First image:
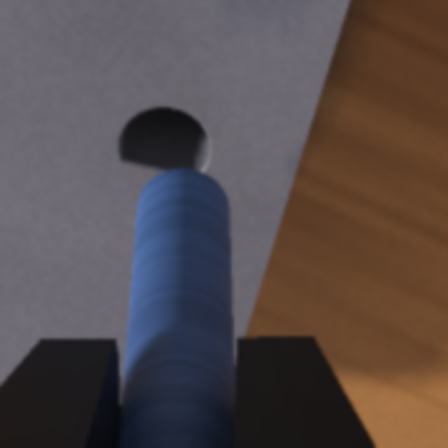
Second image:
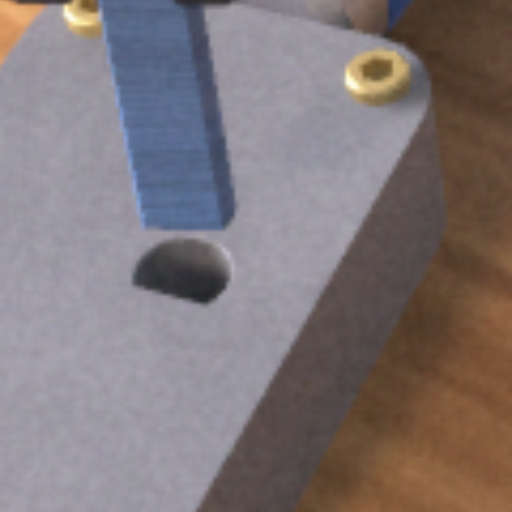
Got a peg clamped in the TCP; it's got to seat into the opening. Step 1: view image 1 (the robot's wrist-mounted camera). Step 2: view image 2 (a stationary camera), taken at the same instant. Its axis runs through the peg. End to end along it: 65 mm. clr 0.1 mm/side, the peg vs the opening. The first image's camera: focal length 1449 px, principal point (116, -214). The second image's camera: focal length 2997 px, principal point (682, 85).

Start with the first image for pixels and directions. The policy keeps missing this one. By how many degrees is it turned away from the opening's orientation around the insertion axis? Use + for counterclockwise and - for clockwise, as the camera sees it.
17°

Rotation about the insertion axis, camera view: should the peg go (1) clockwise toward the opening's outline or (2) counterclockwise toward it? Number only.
1

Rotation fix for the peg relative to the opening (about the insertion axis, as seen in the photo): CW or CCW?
CW

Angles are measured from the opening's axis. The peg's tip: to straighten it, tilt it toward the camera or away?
Toward, by 2°.

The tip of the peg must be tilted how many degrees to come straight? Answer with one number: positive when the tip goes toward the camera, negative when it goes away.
+2°

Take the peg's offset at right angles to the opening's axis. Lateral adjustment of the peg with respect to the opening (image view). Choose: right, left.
Left

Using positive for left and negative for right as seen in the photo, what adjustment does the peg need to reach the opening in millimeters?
+1.9 mm
